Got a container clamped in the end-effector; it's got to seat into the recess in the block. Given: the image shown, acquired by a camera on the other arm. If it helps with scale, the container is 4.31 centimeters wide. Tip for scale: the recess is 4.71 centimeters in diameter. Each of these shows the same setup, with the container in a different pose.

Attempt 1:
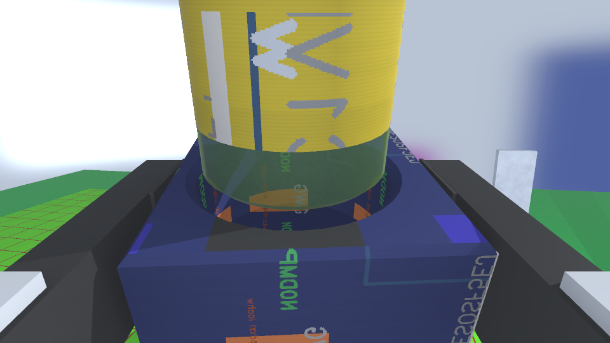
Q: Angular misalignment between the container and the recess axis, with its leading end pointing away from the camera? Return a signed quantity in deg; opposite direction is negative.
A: 0.0

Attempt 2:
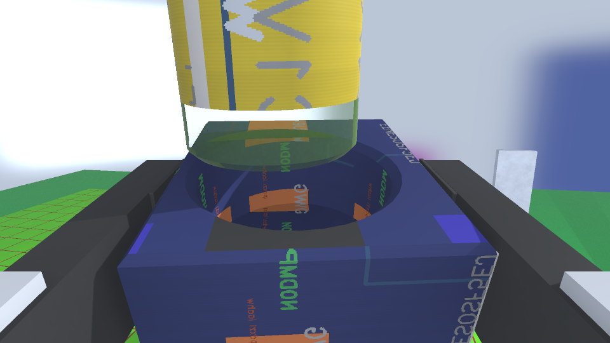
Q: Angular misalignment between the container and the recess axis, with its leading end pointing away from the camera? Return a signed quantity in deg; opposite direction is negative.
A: -6.1

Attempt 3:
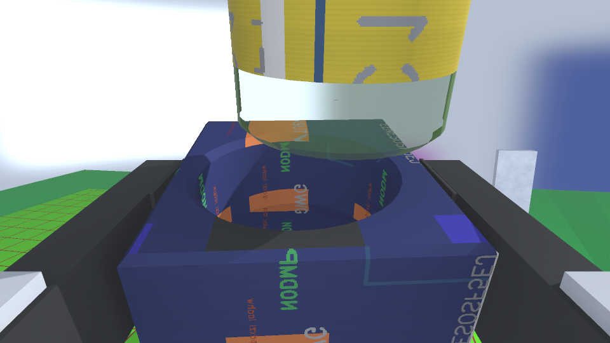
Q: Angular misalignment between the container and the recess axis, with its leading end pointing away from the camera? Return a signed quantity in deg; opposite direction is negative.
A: 0.1
